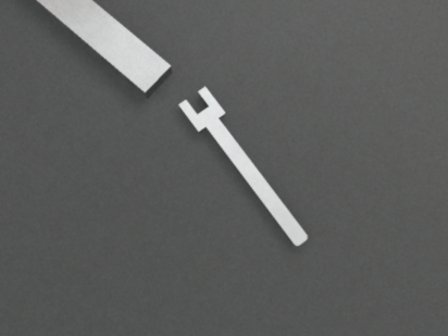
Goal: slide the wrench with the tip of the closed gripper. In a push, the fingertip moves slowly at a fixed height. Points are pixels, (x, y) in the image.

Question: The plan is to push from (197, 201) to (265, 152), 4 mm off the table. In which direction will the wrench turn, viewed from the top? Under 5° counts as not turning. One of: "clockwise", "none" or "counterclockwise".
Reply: counterclockwise
